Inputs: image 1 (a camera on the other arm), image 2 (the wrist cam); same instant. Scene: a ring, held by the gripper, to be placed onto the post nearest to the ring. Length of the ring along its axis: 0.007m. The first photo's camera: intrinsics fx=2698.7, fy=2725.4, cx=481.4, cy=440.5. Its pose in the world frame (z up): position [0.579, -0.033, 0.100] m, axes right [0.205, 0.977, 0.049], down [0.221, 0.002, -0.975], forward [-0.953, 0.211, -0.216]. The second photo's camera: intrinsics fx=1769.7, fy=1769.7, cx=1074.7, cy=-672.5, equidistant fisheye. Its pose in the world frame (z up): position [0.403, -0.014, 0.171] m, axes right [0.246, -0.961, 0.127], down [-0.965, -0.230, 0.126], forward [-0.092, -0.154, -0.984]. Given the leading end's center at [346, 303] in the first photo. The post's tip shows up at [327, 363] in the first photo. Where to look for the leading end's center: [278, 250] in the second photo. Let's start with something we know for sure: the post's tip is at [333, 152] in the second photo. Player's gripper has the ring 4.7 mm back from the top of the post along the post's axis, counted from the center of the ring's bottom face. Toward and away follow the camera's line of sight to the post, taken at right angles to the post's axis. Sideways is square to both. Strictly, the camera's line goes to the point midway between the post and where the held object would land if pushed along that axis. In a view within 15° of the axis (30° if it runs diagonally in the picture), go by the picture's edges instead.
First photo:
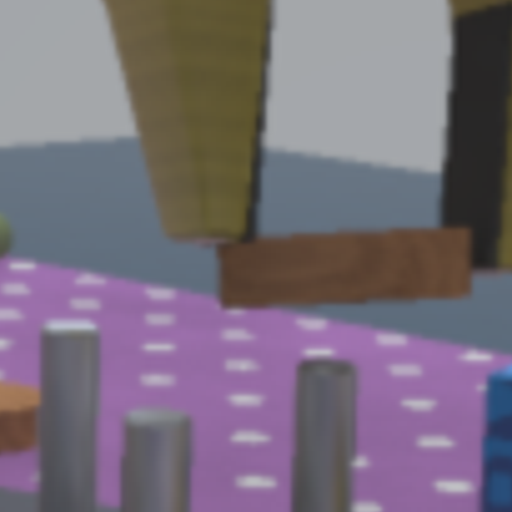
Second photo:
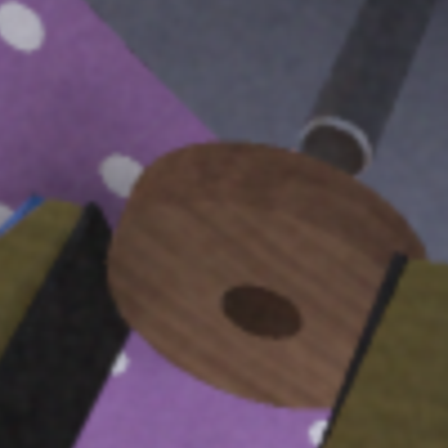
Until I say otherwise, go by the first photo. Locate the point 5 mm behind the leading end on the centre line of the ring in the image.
[343, 255]

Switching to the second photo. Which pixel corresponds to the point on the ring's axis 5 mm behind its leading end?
[266, 293]

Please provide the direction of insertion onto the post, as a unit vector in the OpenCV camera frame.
[-0.13, -0.13, 0.98]

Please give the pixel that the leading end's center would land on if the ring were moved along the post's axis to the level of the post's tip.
[292, 219]

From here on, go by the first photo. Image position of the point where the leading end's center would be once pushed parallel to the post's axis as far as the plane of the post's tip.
[344, 348]

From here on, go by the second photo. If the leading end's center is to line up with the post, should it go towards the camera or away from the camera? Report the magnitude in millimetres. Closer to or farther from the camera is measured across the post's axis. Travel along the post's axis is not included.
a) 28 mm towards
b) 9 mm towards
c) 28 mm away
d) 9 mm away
b

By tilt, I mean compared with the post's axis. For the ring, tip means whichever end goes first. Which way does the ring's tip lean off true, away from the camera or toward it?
Toward

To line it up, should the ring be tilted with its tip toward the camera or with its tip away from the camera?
Tilt it 9° with its tip away from the camera.

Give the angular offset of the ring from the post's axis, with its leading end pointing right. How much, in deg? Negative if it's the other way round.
-6

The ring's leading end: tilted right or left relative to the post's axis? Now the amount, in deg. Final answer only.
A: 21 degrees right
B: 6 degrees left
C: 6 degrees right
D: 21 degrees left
B

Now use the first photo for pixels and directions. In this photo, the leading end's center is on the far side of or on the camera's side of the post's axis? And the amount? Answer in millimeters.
far side, 9 mm

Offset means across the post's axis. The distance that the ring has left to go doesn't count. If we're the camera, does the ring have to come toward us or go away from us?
toward us

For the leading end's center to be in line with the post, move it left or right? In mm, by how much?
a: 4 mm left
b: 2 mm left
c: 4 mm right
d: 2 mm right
b
